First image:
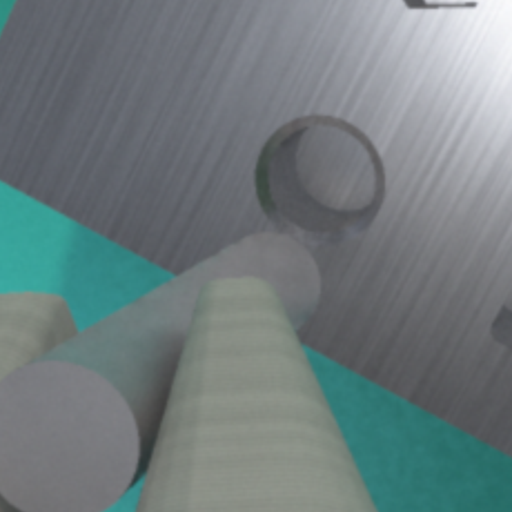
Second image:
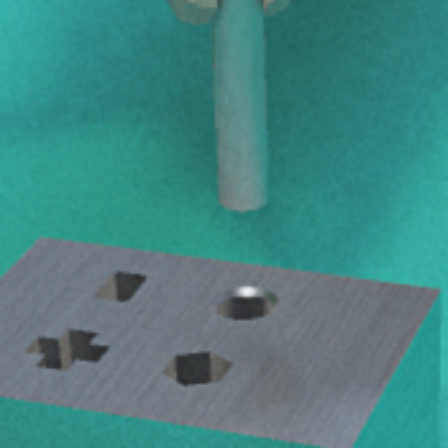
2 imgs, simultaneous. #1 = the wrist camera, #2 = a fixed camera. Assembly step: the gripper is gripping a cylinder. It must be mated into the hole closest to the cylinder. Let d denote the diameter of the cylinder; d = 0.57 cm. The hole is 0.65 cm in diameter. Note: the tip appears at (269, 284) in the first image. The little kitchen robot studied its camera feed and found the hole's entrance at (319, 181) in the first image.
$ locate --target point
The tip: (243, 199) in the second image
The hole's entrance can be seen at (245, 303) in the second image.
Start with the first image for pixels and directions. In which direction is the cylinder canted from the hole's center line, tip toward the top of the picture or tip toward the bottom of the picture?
Down
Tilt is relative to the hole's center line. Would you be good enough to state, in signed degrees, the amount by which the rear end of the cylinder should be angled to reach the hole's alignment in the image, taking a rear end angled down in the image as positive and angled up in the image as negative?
+2.2°
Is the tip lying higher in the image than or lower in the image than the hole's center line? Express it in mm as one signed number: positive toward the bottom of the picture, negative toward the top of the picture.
4.1
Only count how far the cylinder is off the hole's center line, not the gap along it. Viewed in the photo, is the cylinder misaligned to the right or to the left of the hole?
Left
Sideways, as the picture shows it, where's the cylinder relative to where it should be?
Too far left
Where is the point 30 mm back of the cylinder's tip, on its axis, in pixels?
(99, 410)
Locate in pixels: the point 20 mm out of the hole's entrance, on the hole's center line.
(248, 236)
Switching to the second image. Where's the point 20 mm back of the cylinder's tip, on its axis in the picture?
(237, 30)
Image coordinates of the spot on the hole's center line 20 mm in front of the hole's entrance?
(237, 140)
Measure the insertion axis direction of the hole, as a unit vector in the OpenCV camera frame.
[0.02, 0.82, 0.57]
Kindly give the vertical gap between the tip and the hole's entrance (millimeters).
11.1 mm
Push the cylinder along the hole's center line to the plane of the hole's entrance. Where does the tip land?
(247, 286)
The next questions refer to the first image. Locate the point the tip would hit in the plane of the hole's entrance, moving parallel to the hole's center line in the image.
(305, 248)
